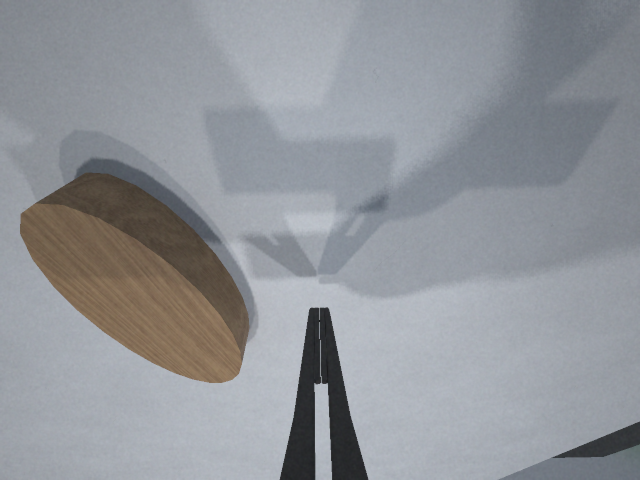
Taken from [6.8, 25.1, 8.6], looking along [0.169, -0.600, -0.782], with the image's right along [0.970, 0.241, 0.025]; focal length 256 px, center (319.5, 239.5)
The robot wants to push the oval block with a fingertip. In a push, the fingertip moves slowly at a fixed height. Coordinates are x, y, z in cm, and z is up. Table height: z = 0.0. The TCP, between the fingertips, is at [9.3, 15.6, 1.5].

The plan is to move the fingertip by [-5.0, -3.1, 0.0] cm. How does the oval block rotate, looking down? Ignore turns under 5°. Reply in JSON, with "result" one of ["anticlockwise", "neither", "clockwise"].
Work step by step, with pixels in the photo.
The push goes from [319, 309] to [206, 333].
In the photo, it goes mostly left.
The center of mass is at [170, 303]. Projected to the push's height, it's at [166, 311].
The push's line passes below the center of mass.
Pushing left, below the center of mass, turns it clockwise.
Answer: {"result": "clockwise"}

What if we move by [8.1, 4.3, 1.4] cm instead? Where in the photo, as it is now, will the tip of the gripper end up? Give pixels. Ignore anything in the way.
[561, 300]
